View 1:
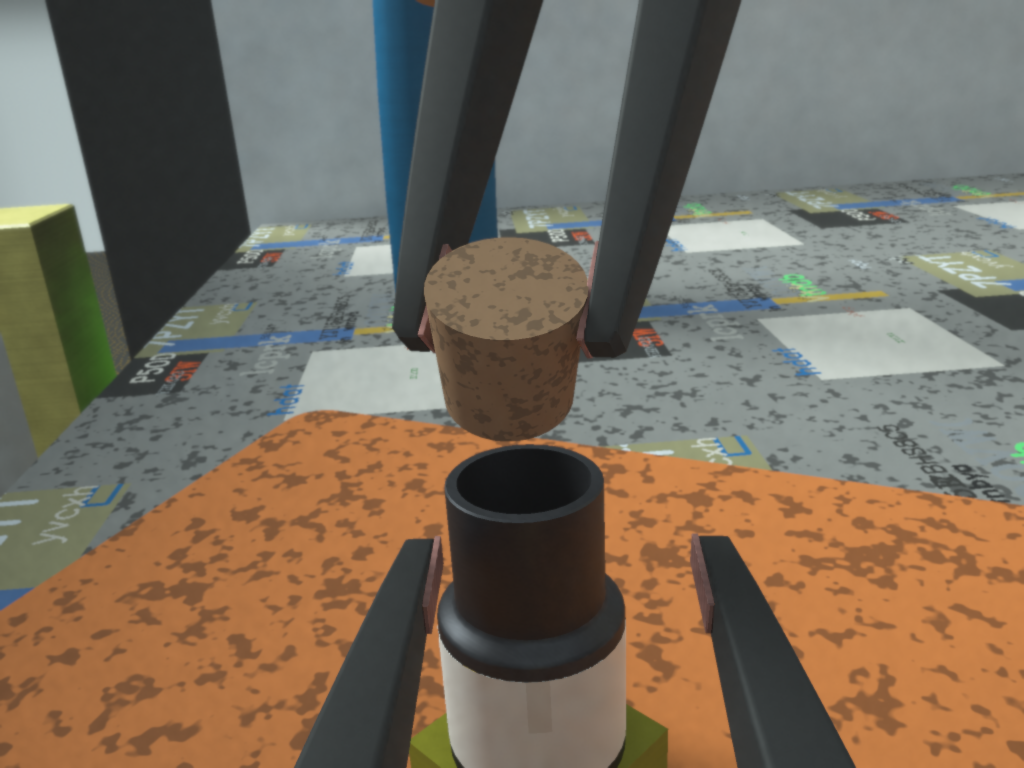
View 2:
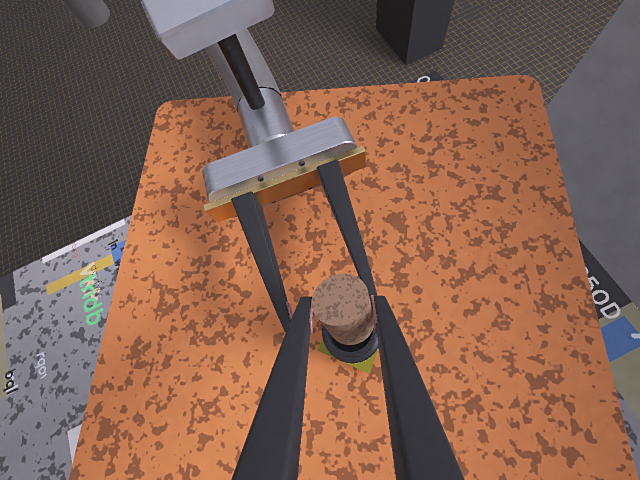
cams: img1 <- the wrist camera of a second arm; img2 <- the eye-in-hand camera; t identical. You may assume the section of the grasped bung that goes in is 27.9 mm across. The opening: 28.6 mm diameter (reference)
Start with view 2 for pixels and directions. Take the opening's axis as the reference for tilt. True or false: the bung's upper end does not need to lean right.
false
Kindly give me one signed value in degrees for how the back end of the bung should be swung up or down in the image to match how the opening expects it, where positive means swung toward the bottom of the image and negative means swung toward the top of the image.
+20°
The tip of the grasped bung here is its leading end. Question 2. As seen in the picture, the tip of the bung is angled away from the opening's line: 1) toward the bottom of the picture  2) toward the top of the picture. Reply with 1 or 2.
1
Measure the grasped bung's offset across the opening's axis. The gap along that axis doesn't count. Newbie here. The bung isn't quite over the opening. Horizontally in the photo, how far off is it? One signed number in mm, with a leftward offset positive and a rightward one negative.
-2 mm
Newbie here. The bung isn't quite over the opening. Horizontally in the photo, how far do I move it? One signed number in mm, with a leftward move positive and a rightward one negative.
+2 mm
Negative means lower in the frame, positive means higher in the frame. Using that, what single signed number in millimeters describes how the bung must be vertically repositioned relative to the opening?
-1 mm
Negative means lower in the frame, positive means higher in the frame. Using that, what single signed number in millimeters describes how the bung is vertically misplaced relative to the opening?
+1 mm
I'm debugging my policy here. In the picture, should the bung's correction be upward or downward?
Downward
